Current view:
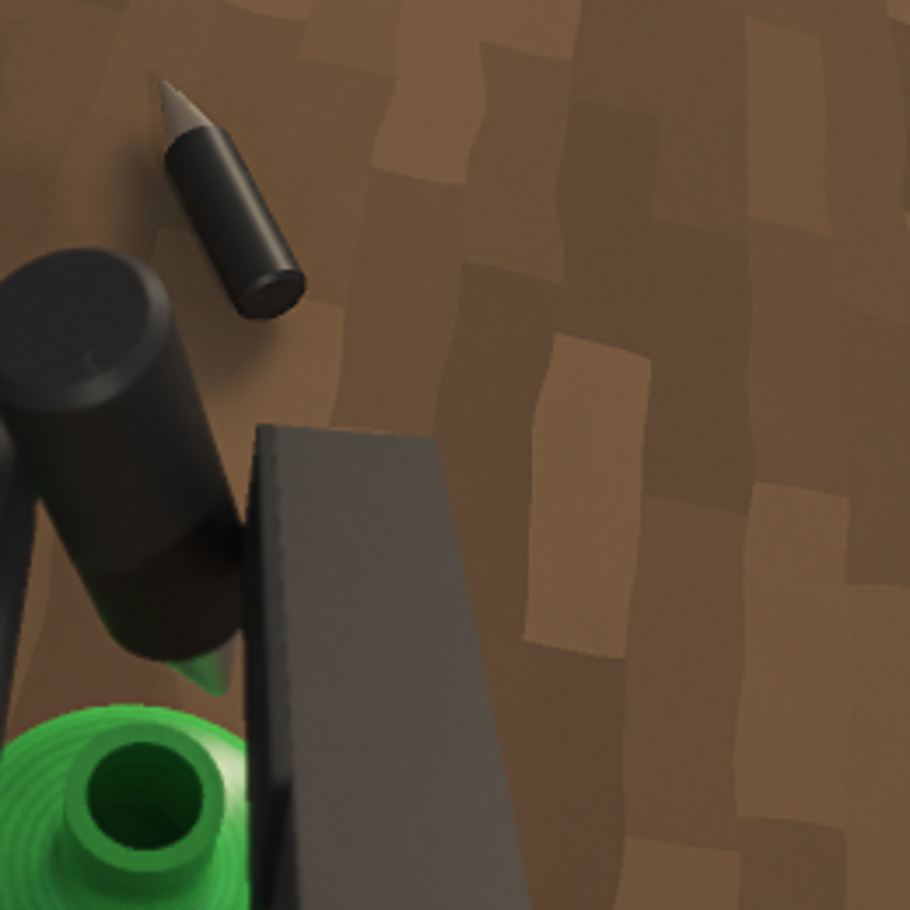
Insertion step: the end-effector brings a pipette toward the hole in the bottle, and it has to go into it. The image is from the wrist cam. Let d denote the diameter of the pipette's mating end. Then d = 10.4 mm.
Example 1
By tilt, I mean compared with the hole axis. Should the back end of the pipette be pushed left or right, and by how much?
Right, 15°

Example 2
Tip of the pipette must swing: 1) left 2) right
1

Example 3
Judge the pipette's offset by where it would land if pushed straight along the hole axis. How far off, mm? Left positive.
-4.6 mm

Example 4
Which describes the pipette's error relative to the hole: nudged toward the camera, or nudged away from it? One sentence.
It's nudged away from the camera.

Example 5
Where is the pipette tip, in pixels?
(218, 685)

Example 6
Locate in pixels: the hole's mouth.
(144, 795)

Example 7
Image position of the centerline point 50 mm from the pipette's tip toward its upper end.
(72, 335)

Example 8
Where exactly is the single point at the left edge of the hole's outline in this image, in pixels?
(86, 784)

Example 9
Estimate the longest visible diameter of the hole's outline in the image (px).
118 px

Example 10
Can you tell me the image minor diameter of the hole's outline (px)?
108 px

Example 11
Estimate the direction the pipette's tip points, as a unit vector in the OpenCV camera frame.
[0.17, 0.62, 0.77]

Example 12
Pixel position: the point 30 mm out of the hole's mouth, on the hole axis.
(166, 654)

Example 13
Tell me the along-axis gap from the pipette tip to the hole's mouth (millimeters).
15.0 mm

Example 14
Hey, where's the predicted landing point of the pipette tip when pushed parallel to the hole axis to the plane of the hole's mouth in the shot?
(203, 753)
